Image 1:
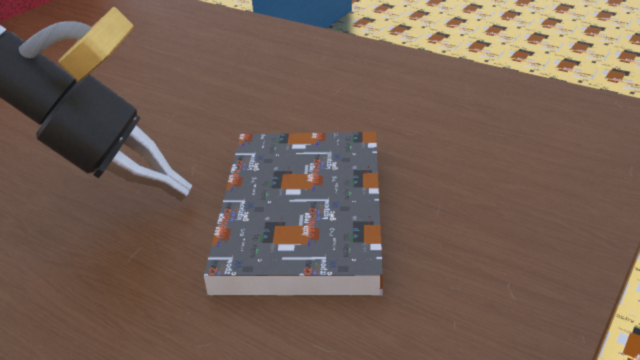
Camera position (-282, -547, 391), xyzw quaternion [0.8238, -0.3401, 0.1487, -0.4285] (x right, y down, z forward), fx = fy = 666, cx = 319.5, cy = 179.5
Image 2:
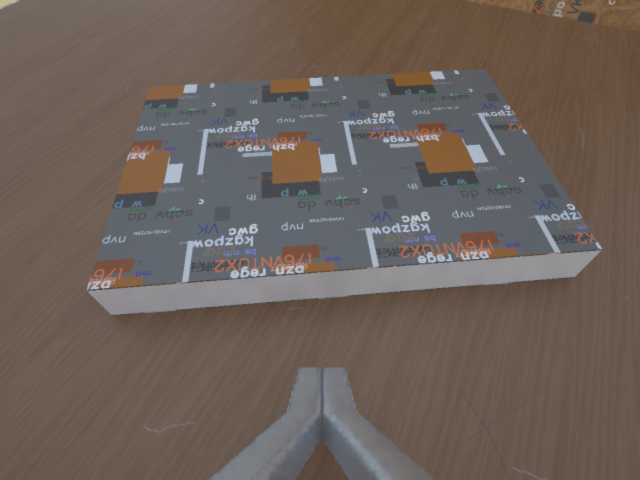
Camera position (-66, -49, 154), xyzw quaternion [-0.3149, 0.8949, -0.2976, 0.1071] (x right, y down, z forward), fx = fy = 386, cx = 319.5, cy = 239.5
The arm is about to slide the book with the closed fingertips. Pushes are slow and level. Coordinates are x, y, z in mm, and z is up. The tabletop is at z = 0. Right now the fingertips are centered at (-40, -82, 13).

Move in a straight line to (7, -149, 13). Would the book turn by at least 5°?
No.
